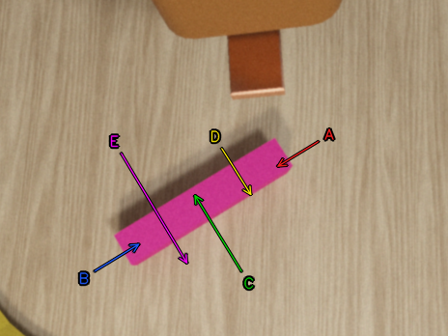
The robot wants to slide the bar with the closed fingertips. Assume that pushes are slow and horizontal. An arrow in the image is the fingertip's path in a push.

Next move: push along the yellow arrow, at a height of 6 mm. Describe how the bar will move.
It slides, and turns clockwise by about 25° (seen from above).
